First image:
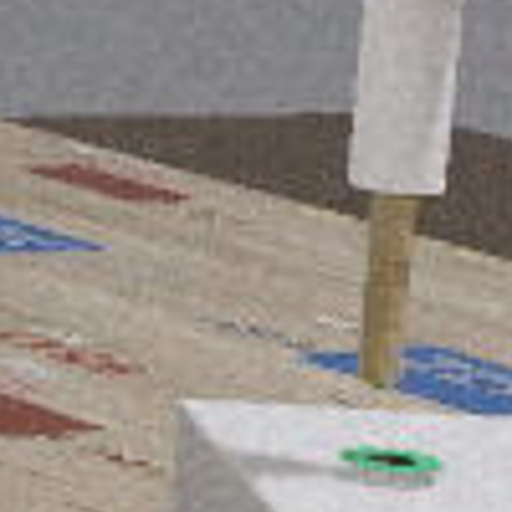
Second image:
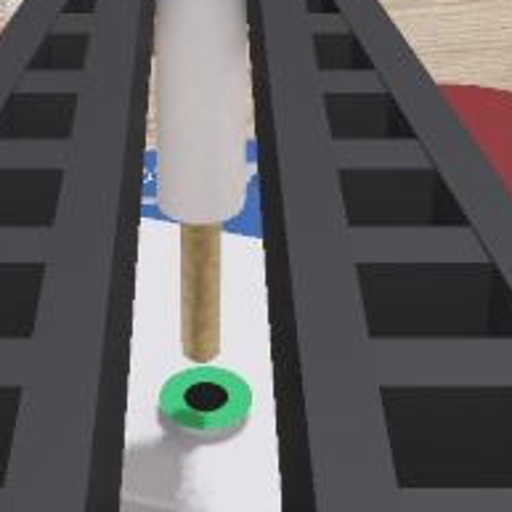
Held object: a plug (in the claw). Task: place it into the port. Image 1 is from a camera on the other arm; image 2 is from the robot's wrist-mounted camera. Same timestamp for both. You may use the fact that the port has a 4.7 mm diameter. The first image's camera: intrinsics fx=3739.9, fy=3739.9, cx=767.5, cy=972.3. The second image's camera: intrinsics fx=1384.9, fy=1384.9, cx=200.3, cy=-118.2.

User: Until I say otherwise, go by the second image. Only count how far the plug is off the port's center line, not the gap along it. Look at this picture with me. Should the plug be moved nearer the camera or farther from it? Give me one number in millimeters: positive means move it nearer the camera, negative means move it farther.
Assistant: -2.0 mm
